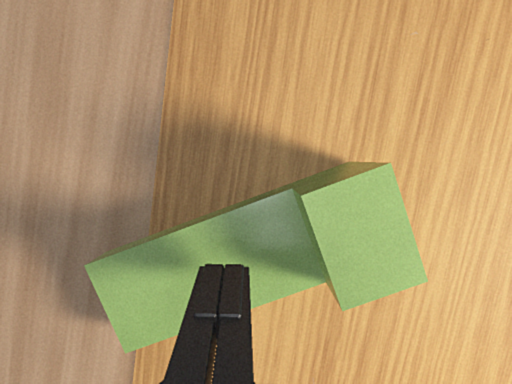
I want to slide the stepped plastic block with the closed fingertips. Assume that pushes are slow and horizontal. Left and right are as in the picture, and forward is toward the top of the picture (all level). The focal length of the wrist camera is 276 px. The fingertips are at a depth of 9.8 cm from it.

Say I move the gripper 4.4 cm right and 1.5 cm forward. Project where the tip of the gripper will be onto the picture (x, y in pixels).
(351, 238)

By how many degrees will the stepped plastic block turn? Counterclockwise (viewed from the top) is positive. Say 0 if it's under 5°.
0
